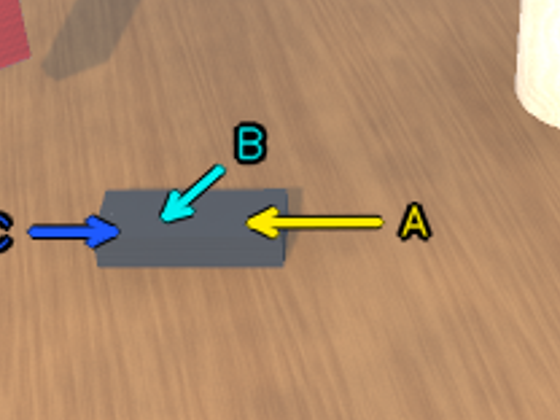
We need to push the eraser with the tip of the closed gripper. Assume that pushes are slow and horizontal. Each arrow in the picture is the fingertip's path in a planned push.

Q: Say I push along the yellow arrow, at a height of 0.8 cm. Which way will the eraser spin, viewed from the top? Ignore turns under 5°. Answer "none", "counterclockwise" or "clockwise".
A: none
